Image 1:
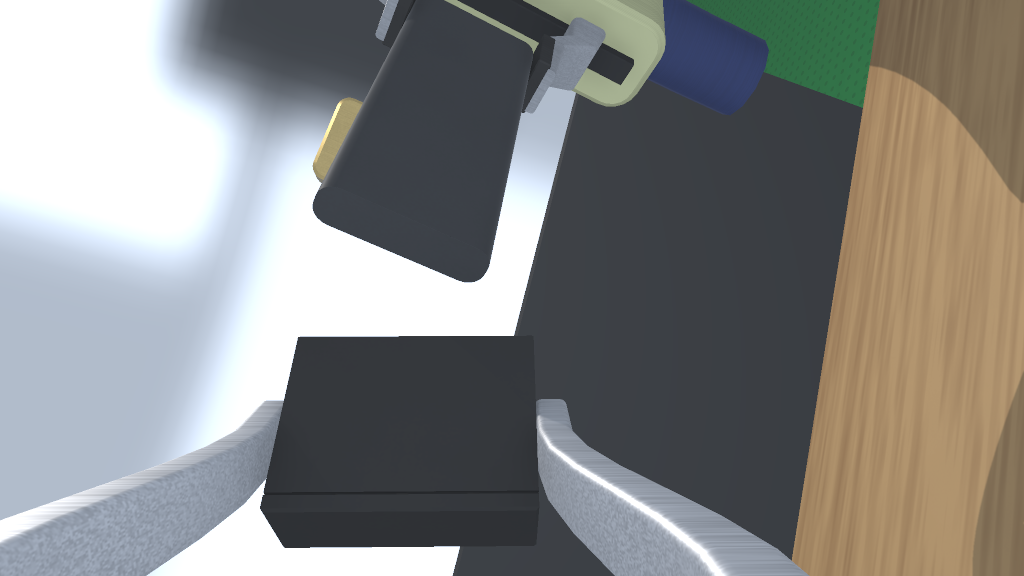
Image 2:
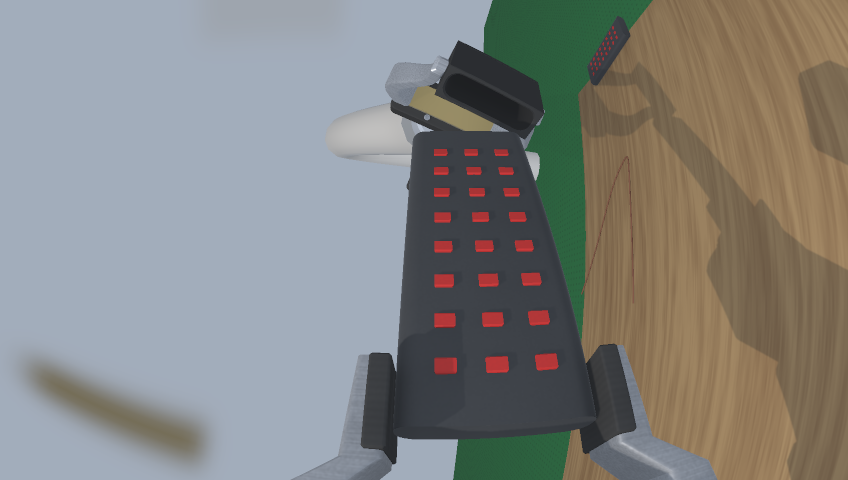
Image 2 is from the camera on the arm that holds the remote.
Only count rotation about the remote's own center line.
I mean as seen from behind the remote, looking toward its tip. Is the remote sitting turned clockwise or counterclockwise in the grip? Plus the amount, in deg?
0.0 degrees
